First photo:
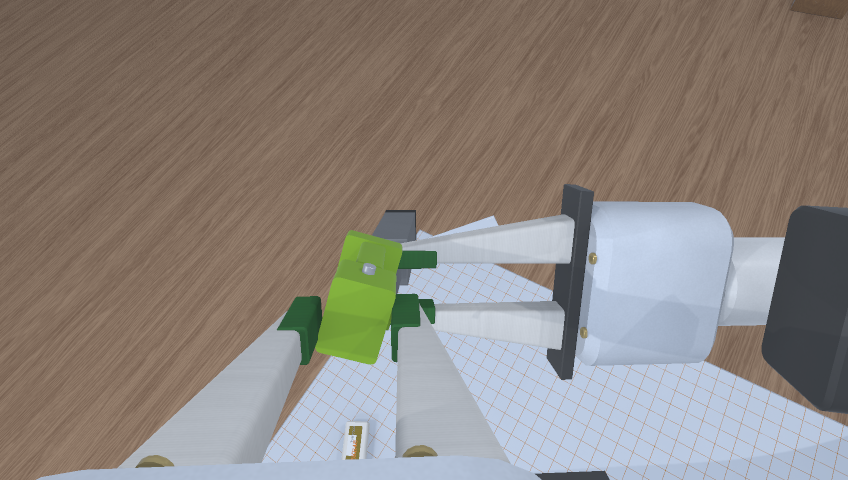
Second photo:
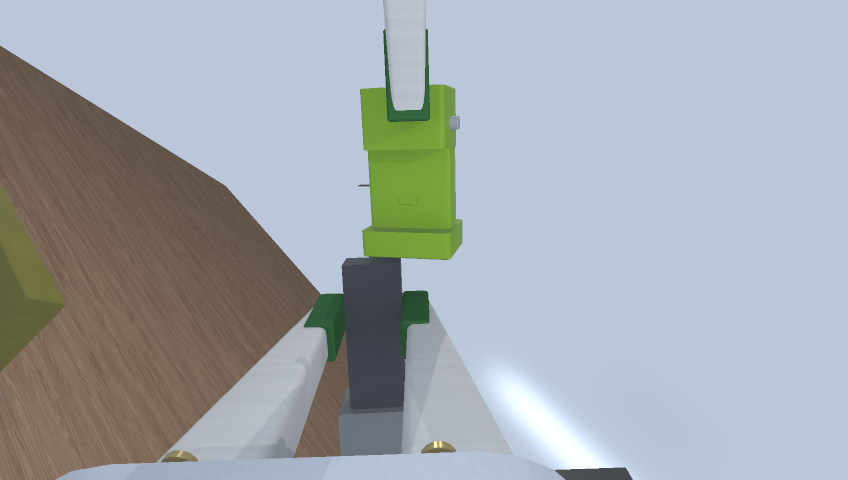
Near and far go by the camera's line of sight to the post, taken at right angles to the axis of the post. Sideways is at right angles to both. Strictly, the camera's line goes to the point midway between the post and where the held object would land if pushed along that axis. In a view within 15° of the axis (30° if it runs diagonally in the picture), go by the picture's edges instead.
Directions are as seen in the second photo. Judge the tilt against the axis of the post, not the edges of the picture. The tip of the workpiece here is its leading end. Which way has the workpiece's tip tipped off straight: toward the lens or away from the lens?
Away from the lens, by 4.9°.
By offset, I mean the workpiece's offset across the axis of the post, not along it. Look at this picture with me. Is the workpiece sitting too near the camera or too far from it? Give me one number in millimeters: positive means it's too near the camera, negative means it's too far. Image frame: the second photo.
-2.3 mm
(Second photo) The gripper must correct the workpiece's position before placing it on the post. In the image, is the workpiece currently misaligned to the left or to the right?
To the right
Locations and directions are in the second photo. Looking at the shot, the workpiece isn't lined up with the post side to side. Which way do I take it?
Left
